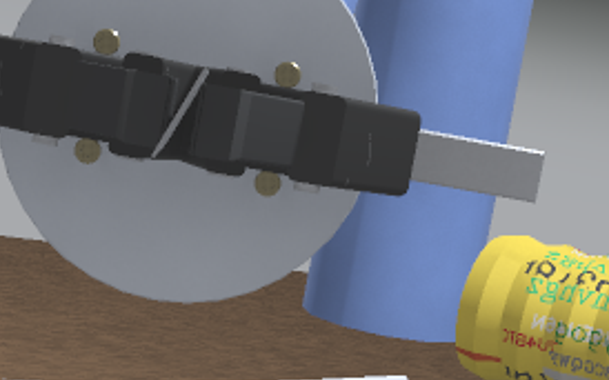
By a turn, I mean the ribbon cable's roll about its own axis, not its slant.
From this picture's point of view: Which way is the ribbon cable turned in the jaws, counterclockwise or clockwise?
Clockwise
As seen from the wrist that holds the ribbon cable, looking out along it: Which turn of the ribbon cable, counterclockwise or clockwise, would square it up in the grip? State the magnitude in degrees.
21° clockwise
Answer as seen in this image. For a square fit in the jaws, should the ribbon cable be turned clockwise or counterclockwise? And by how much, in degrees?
21° counterclockwise
